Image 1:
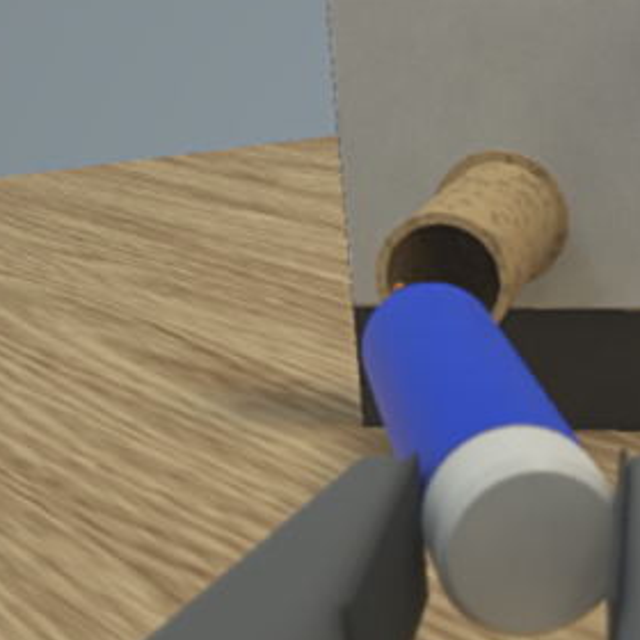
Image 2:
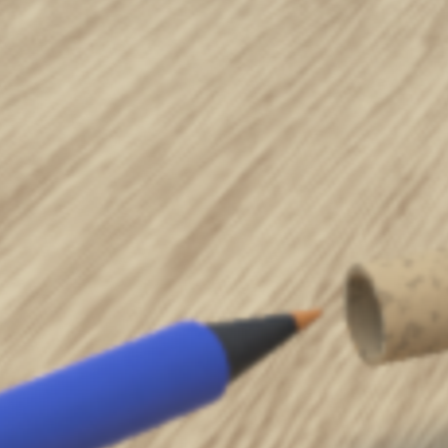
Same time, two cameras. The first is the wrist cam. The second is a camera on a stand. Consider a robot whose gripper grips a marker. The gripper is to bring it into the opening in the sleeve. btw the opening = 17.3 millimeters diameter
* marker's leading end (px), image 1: (400, 289)
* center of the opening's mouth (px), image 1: (443, 280)
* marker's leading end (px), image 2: (319, 312)
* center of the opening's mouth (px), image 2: (364, 315)
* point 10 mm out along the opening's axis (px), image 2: (318, 325)
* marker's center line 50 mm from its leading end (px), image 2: (130, 389)
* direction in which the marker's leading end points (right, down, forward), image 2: [0.66, -0.23, 0.71]
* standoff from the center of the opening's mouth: 7.7 mm
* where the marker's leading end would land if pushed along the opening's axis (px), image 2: (354, 305)
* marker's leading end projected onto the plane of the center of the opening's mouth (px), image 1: (413, 276)
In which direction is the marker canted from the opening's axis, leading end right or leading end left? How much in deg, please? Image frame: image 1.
left, 21°
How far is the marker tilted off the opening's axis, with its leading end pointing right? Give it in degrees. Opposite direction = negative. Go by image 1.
-21
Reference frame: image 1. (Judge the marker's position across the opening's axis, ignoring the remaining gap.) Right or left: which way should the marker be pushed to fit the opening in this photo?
It should be pushed to the right.
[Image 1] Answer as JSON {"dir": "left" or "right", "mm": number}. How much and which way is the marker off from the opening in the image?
{"dir": "left", "mm": 4.5}
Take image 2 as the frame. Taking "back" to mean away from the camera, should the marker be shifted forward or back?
forward
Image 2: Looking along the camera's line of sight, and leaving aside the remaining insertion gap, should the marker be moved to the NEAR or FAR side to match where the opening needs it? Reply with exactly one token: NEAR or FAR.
NEAR
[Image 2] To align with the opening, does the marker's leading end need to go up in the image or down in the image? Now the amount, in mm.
down, 2.3 mm
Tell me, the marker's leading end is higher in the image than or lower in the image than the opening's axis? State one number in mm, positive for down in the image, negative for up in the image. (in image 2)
-2.3
